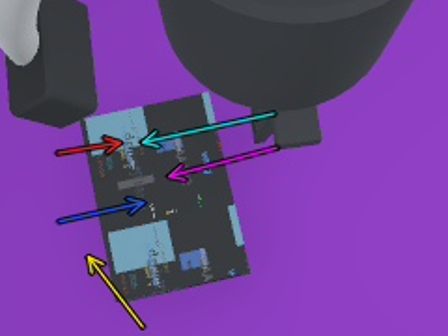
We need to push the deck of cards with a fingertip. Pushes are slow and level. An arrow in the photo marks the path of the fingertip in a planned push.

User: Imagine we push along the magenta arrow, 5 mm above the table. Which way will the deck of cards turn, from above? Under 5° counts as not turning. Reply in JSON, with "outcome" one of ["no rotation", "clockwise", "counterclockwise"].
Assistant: {"outcome": "counterclockwise"}
